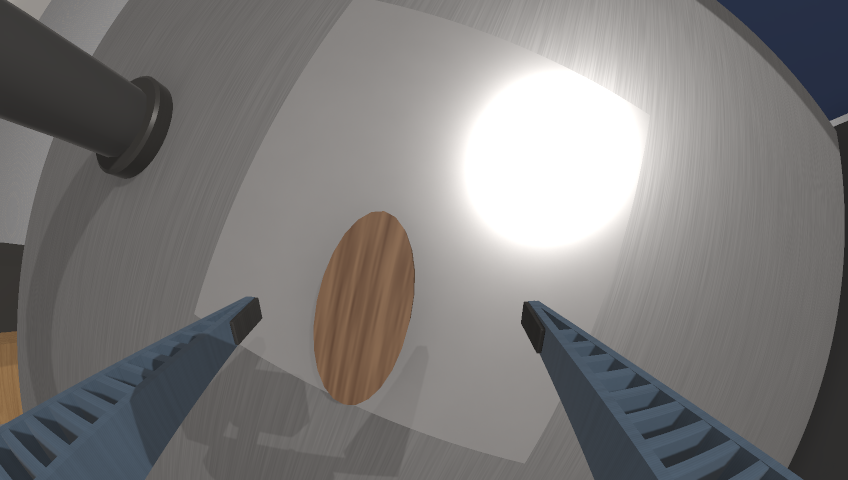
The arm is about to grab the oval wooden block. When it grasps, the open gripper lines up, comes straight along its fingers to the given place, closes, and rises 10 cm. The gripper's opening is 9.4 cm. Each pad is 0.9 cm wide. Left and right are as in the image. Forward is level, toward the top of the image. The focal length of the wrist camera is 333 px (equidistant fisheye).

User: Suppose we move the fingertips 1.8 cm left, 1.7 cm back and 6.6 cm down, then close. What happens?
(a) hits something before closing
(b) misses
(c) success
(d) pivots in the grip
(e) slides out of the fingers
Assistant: c

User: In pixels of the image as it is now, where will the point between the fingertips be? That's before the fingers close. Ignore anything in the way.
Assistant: (367, 328)

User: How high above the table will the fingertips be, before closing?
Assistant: 1.6 cm

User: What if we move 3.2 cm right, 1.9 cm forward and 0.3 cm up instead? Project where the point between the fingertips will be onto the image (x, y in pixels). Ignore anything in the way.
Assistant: (480, 257)

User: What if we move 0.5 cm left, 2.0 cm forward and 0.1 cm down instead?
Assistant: (372, 253)

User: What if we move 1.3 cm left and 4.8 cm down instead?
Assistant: (369, 300)

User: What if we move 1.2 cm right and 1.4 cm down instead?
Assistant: (420, 309)

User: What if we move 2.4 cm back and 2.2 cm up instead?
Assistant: (378, 405)

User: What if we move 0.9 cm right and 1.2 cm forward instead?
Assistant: (411, 278)

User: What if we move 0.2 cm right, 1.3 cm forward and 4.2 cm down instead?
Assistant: (401, 273)

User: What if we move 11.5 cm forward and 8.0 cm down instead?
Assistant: (403, 110)
